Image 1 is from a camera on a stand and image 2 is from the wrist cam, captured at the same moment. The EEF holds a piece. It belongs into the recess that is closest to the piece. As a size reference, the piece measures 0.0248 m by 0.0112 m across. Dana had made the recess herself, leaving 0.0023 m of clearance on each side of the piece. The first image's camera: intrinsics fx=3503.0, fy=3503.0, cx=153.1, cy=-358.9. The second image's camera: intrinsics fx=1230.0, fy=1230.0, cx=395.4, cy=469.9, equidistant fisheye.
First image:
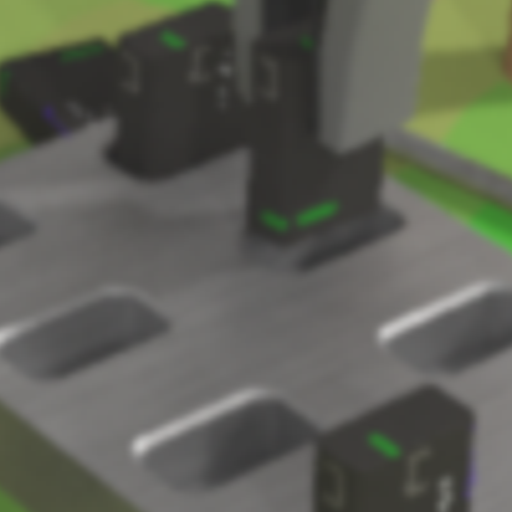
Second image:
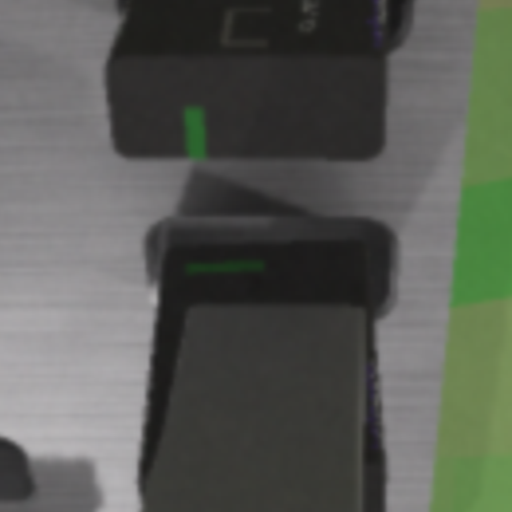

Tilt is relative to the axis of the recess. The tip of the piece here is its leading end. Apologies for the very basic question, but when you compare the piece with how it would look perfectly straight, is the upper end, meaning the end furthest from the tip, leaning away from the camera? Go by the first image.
Yes

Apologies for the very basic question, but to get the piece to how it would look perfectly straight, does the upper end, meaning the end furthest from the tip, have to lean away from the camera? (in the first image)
No

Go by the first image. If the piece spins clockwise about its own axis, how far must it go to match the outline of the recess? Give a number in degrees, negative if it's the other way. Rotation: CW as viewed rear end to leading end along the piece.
2

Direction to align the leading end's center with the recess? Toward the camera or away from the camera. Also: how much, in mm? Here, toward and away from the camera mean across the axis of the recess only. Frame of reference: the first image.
toward, 0.5 mm
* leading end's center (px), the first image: [314, 217]
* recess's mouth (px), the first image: [319, 231]
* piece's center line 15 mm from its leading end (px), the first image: [317, 141]
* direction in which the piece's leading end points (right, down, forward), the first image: [-0.02, 0.94, 0.33]
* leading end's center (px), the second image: [267, 278]
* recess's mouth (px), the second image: [271, 271]
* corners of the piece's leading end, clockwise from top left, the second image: [160, 246], [369, 237], [369, 309], [170, 317]
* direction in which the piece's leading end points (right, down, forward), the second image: [-0.06, -0.74, 0.67]
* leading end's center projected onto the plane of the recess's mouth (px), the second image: [268, 265]
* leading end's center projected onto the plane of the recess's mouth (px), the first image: [313, 229]

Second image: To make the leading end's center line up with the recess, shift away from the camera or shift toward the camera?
away

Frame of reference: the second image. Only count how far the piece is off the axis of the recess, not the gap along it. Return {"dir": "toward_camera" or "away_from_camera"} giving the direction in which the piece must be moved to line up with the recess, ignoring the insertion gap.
{"dir": "away_from_camera"}
